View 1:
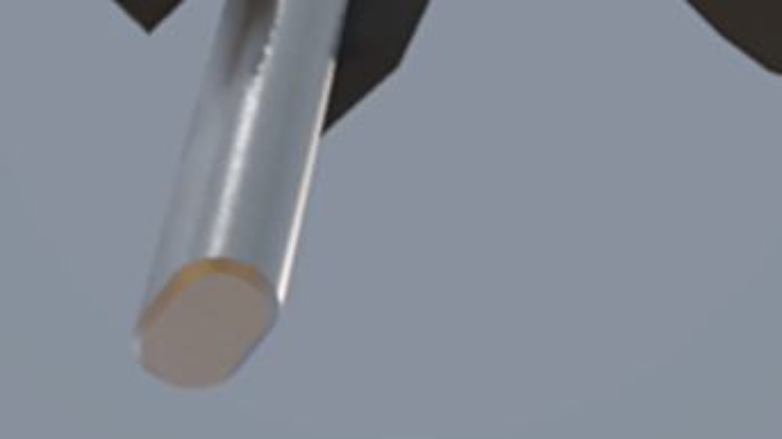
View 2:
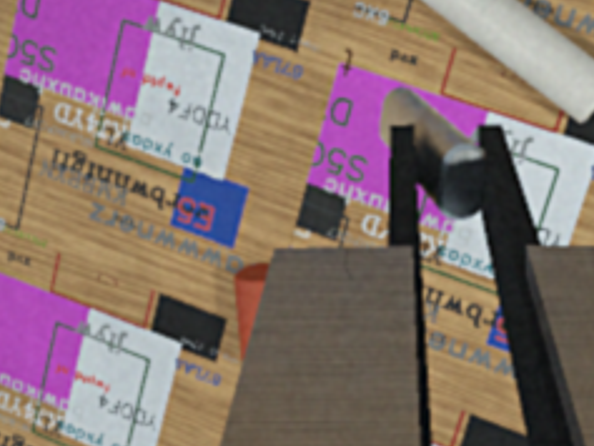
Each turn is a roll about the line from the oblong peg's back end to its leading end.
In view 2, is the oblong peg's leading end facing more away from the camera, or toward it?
Away

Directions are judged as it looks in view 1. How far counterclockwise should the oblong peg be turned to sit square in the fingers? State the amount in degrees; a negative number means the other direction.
-9

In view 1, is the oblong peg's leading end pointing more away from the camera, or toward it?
Toward

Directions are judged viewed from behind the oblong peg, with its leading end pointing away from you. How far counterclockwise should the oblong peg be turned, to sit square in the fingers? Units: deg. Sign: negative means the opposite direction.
9
